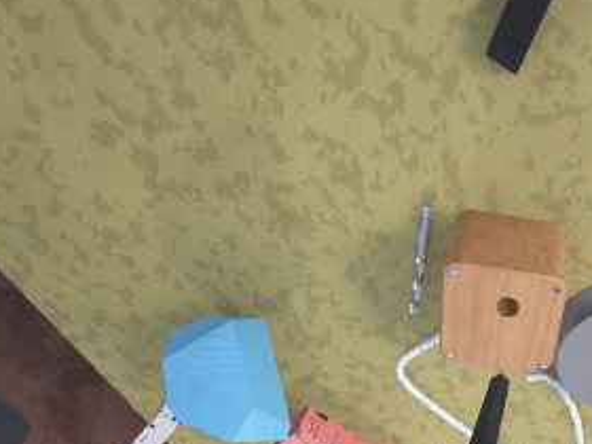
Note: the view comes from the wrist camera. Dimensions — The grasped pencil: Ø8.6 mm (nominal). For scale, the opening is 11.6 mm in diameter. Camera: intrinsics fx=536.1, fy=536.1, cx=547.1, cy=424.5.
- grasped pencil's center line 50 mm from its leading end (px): (493, 408)
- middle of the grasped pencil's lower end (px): (502, 372)
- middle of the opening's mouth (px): (507, 307)
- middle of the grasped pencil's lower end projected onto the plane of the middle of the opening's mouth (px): (507, 309)
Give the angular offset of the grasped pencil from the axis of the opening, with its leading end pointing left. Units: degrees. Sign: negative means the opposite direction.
-3
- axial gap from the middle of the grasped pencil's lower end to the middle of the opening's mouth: 4.77 cm
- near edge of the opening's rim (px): (508, 297)
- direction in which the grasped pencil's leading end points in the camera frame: [-0.01, -0.34, 0.94]
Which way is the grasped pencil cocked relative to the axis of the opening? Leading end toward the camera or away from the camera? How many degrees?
away, 25°
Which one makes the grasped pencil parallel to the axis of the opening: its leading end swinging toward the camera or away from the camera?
toward
